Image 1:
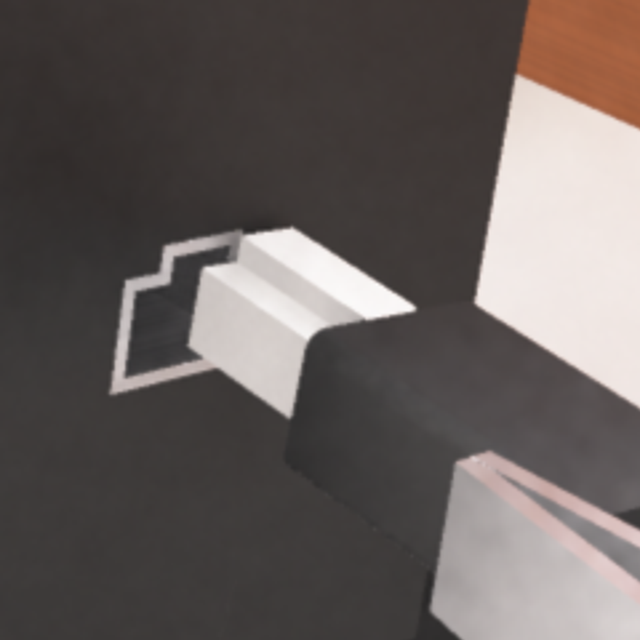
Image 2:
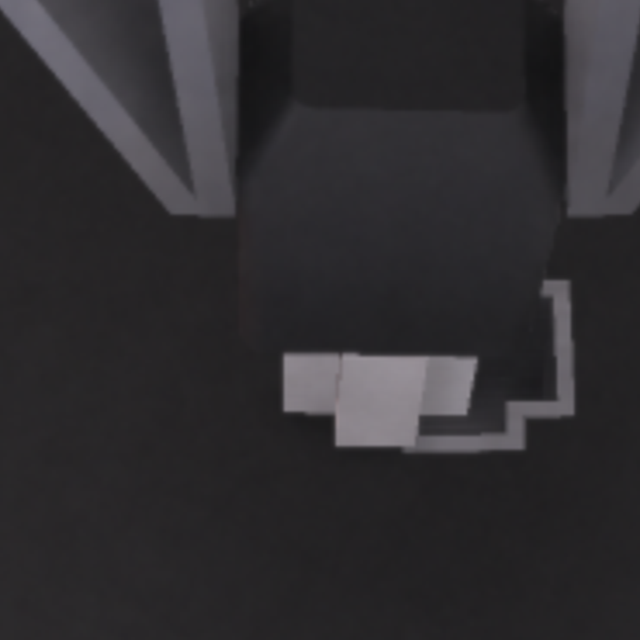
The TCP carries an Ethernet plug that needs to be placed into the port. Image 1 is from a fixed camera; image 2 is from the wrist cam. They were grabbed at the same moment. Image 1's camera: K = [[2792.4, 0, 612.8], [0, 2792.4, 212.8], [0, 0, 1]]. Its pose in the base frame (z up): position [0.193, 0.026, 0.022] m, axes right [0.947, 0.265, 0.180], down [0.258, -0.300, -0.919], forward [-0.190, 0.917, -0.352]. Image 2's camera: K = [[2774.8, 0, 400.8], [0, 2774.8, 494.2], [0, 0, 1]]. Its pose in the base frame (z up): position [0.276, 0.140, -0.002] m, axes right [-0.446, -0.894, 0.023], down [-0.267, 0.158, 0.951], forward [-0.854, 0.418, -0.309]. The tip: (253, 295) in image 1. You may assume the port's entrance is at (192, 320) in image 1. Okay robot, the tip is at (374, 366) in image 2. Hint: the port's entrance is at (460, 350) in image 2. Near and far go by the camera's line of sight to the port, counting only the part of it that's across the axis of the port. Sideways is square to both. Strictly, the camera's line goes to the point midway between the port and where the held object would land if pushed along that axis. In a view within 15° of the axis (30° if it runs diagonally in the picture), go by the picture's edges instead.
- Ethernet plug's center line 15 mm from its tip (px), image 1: (377, 379)
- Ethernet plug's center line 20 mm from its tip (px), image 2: (388, 233)
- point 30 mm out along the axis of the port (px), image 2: (471, 149)
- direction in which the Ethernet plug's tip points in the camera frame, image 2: [-0.05, 0.34, 0.94]
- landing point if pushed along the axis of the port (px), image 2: (374, 369)
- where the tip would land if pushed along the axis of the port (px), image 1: (248, 293)

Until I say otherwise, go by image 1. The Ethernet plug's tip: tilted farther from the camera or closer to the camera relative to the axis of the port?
farther

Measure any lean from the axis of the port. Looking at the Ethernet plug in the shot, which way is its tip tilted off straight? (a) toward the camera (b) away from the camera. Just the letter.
b

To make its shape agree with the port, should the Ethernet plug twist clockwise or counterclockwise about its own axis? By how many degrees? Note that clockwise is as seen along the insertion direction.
1° counterclockwise

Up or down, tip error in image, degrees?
Up 3°

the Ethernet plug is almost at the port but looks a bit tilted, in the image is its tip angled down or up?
its tip is angled up.

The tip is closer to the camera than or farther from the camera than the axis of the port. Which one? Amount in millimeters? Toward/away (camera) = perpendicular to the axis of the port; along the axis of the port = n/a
4.0 mm farther
